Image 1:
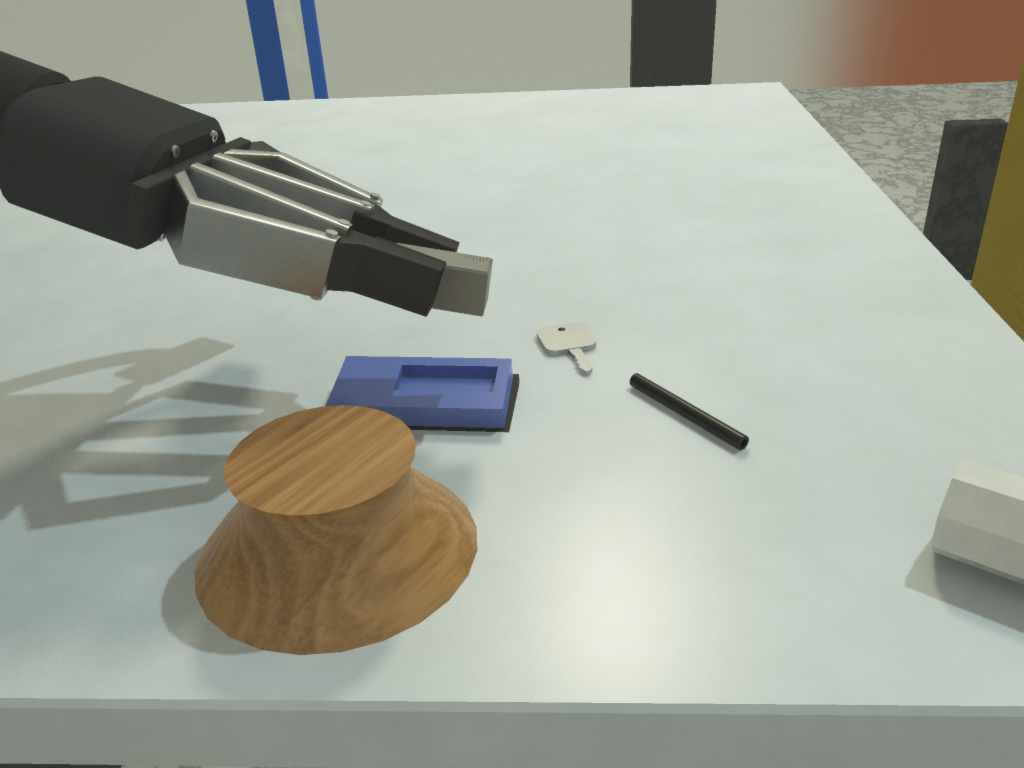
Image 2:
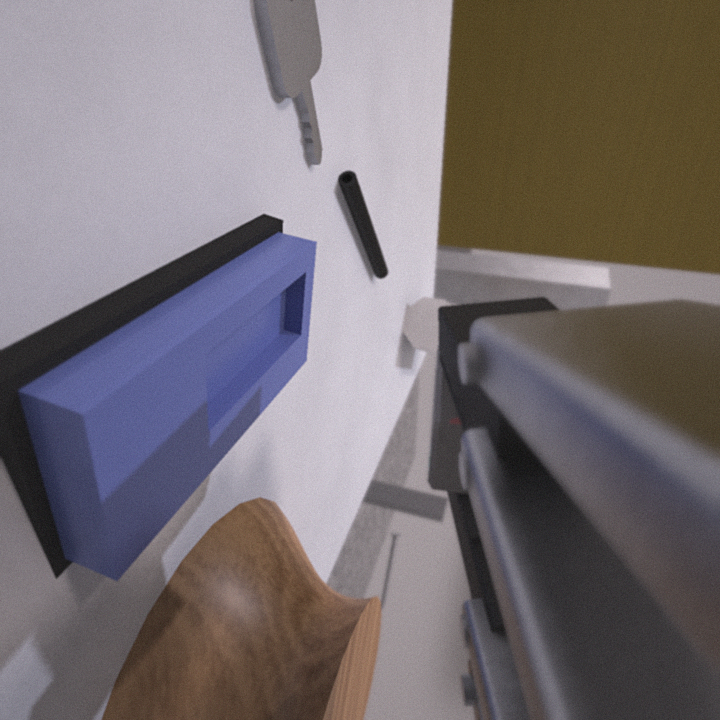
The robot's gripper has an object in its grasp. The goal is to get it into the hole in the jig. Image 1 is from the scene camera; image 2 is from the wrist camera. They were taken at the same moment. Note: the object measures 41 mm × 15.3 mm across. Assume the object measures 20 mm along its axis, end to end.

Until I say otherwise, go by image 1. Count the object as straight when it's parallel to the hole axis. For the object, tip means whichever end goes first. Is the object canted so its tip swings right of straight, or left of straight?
Left
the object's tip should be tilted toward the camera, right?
no
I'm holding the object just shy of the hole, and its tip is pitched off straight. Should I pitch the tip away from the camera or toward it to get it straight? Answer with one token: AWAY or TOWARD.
AWAY
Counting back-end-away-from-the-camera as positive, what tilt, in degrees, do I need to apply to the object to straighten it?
-4 degrees
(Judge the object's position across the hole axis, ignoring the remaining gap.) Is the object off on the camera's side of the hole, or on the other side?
the other side
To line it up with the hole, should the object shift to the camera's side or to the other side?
the camera's side
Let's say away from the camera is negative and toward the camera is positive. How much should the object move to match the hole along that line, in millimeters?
+1.0 mm
